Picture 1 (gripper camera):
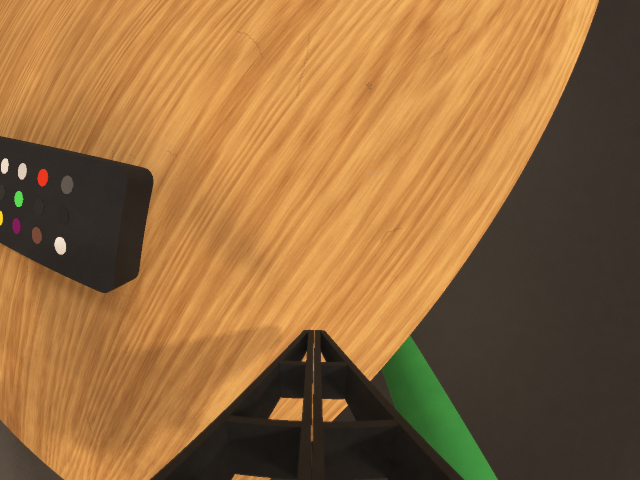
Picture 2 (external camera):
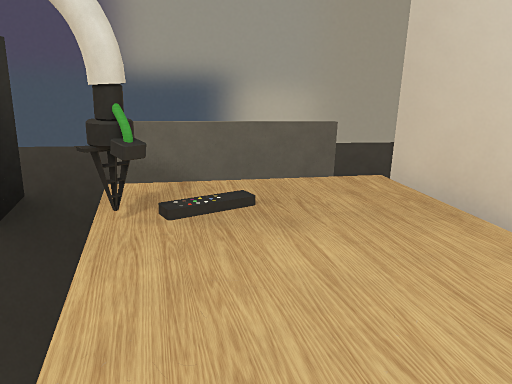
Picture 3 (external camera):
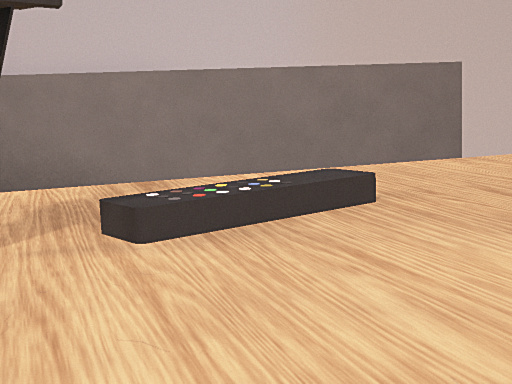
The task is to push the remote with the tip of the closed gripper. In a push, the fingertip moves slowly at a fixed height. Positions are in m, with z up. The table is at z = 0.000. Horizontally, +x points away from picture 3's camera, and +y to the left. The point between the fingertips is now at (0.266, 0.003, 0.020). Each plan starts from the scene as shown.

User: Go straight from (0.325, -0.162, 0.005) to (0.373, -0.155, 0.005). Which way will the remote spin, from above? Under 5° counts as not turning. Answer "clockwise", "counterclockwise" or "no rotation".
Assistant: counterclockwise

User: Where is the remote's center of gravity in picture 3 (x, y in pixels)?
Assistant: (249, 200)

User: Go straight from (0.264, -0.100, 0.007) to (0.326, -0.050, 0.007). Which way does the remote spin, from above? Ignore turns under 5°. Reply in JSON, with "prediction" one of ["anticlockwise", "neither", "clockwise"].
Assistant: {"prediction": "clockwise"}

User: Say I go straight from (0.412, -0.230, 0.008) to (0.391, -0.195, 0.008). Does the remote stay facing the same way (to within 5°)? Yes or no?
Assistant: Yes

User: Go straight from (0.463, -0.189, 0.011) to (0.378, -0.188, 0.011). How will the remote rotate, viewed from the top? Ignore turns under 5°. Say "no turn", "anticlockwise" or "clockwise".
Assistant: clockwise

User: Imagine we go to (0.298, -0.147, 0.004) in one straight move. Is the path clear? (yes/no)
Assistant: no

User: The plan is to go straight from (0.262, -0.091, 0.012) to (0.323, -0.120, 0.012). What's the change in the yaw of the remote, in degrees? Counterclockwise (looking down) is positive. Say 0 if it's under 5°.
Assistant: -7

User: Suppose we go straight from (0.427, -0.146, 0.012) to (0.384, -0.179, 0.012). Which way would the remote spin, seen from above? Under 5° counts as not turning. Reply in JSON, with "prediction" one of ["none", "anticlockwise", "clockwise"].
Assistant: {"prediction": "clockwise"}

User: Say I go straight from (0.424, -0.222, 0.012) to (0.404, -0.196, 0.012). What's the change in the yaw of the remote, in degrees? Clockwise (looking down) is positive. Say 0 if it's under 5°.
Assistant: 0

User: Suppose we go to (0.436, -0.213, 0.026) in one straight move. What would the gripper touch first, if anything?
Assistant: Nothing

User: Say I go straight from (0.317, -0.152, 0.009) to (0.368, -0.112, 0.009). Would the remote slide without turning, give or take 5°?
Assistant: No.
